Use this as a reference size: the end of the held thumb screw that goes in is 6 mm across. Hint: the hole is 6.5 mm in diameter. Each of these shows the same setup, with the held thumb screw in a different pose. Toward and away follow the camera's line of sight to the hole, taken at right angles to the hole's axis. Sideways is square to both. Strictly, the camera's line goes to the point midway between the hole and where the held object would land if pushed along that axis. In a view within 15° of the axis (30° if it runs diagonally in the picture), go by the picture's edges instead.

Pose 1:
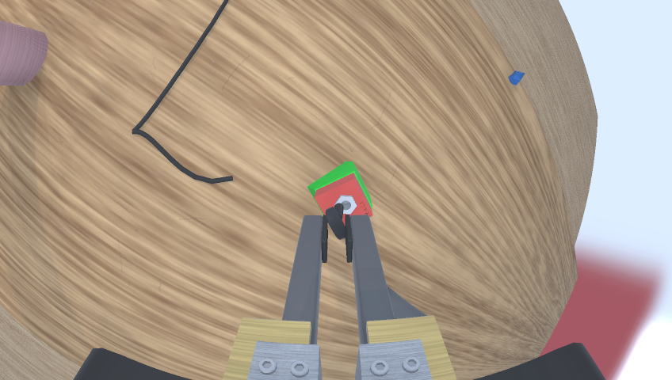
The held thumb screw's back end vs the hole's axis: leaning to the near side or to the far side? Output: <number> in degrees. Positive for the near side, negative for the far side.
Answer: 0

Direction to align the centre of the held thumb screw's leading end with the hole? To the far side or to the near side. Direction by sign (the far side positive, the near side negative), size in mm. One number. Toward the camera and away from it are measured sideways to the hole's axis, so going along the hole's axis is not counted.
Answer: 0

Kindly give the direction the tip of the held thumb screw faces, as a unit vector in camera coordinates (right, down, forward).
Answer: [0.09, -0.38, 0.92]

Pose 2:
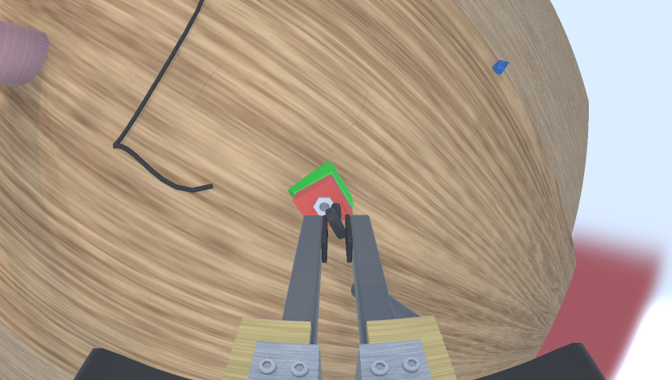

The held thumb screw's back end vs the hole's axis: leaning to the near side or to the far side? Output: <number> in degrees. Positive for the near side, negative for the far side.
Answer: 0

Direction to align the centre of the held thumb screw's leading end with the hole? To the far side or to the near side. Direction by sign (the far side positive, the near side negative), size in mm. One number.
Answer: 0

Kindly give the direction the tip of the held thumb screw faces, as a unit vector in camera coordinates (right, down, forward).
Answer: [0.00, -0.38, 0.92]

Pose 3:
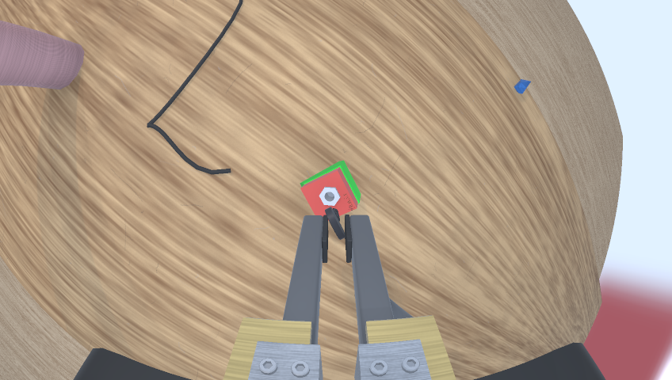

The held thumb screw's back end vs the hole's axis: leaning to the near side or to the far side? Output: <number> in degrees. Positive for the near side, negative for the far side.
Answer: 9

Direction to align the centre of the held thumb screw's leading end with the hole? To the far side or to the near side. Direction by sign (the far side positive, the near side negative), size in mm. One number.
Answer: -5

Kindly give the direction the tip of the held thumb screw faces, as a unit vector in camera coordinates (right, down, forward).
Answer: [-0.05, -0.21, 0.98]

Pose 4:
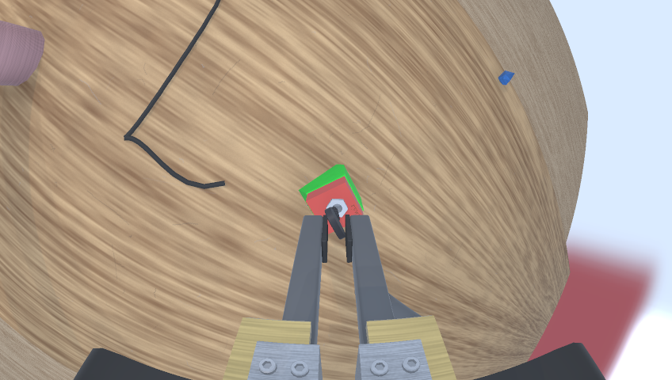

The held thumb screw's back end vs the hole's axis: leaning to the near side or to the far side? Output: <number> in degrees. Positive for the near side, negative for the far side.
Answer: 8

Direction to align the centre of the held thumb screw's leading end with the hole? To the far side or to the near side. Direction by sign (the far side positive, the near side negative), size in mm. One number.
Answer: 0

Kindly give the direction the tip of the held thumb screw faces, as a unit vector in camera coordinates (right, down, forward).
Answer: [-0.06, -0.26, 0.96]

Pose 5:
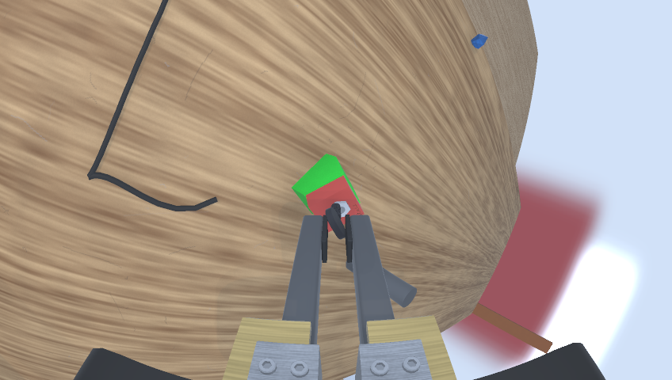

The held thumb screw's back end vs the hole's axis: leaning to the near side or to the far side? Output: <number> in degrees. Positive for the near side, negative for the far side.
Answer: 19

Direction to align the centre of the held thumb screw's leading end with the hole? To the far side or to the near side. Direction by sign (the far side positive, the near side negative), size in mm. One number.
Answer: 5

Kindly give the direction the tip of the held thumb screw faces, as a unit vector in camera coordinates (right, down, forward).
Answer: [0.00, -0.38, 0.92]

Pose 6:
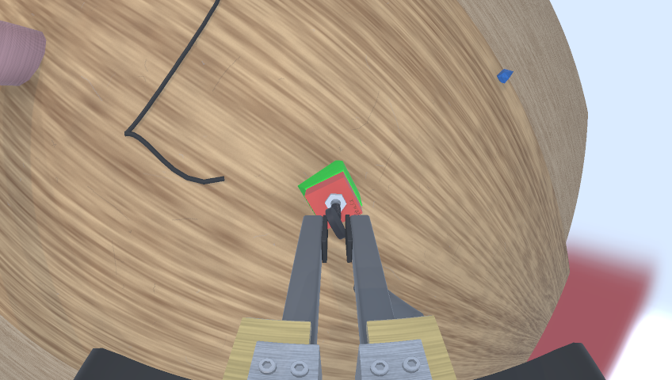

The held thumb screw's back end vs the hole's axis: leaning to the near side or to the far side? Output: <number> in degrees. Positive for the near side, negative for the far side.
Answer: 0

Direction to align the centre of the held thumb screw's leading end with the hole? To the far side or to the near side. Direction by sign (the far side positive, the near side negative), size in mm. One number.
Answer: 0

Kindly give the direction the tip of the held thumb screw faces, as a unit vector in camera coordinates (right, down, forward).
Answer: [0.00, -0.38, 0.92]

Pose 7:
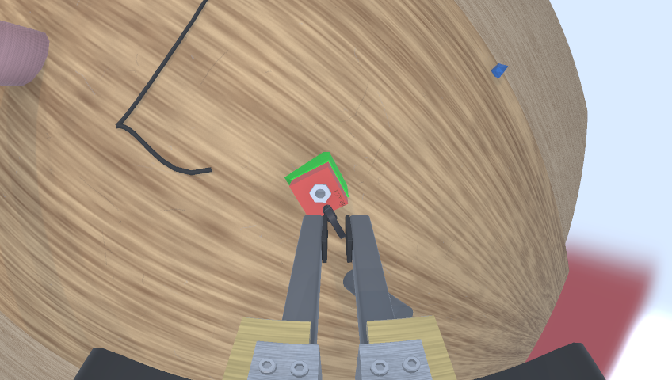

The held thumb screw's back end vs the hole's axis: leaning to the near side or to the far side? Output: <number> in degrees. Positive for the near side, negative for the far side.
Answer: 4

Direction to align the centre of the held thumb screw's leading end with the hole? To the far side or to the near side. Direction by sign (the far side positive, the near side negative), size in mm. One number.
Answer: -7

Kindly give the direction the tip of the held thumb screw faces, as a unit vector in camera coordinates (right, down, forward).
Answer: [-0.24, -0.33, 0.91]
